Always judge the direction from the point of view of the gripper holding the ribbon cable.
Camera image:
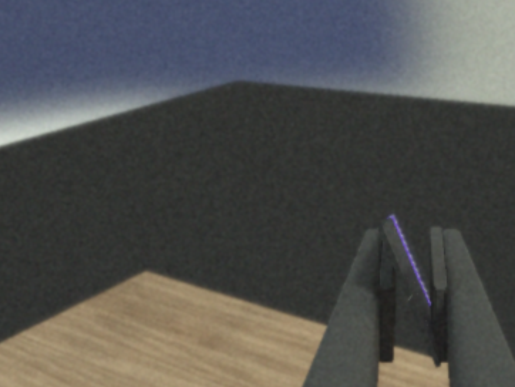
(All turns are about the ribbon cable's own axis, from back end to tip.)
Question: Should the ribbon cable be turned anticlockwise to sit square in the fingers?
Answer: No
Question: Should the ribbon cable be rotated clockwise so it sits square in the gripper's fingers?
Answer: Yes
